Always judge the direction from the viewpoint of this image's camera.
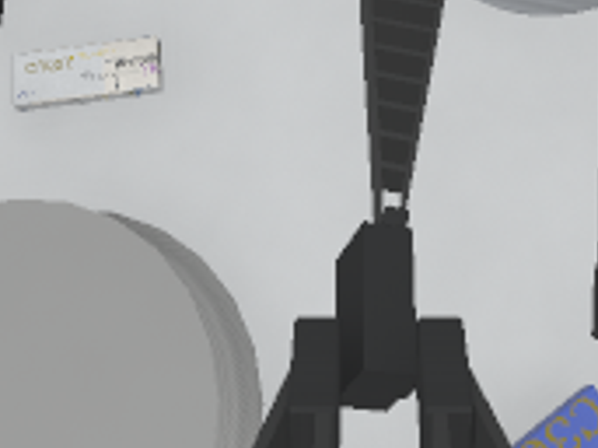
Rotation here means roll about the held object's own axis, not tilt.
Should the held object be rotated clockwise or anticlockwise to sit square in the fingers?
Anticlockwise
